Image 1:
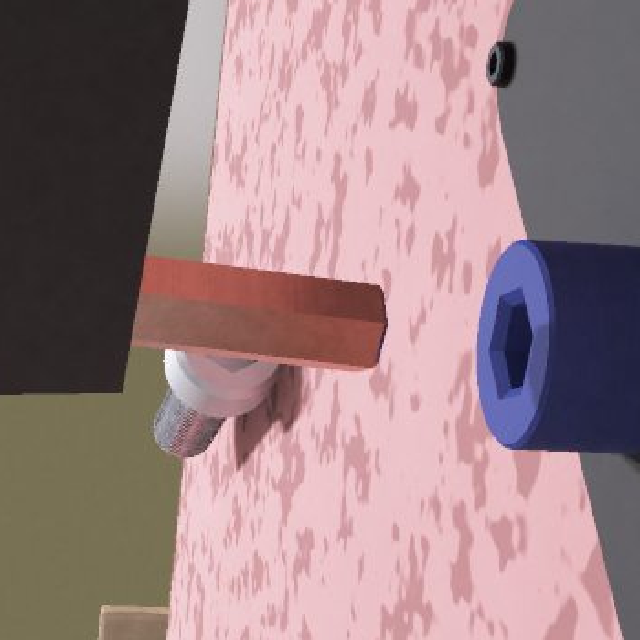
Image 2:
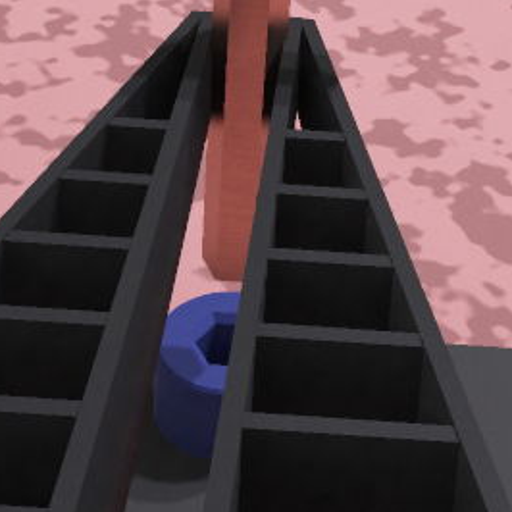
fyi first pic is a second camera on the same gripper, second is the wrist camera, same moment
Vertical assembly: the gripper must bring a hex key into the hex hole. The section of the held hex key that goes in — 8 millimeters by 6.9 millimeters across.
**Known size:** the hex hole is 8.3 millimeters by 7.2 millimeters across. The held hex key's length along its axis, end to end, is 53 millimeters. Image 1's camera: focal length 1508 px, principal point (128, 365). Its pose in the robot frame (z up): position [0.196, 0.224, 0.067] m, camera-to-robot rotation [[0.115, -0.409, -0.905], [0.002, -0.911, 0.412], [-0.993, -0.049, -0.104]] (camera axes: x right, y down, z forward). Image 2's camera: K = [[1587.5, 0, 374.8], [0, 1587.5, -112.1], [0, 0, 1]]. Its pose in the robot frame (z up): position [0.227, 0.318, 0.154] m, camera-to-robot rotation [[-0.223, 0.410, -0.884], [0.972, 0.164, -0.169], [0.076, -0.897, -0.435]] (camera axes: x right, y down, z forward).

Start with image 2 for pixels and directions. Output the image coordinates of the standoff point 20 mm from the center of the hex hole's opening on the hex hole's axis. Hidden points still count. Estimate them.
(236, 203)
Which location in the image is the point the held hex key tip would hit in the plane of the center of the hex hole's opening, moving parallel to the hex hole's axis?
(232, 342)
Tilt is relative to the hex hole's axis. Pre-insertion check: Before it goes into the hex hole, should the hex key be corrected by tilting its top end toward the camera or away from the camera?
Its top end should be tilted 5.2° away from the camera.
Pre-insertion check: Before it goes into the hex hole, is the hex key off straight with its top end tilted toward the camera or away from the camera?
Its top end is tilted 5.2° toward the camera.
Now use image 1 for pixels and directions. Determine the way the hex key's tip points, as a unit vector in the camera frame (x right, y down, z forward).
[0.98, 0.11, 0.17]
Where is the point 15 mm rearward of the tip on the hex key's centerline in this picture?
(199, 308)
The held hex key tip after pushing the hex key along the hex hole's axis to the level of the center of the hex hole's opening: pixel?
(511, 337)
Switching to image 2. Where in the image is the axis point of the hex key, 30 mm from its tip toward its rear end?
(248, 56)
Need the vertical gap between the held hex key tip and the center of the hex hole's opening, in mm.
11.9 mm
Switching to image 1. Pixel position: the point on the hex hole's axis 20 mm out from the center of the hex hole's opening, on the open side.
(277, 332)
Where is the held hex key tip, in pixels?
(373, 330)
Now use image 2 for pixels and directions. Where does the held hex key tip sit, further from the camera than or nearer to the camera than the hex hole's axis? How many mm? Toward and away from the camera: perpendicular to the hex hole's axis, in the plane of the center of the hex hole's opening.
Nearer, 0.6 mm
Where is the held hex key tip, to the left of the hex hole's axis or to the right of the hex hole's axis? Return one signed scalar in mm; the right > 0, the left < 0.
0.3
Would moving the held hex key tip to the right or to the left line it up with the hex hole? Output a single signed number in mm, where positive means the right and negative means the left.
-0.3
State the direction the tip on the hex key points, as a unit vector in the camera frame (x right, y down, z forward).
[-0.09, 0.85, 0.51]
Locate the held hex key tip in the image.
(235, 263)
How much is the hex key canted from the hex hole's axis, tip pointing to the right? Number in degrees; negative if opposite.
-0.6
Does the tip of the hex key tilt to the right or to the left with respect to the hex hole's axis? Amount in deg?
Left, 0.6°
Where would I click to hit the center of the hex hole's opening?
(230, 338)
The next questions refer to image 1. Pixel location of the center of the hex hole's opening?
(510, 344)
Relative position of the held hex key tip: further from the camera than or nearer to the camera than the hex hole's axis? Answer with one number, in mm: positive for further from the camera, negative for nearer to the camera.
-0.3
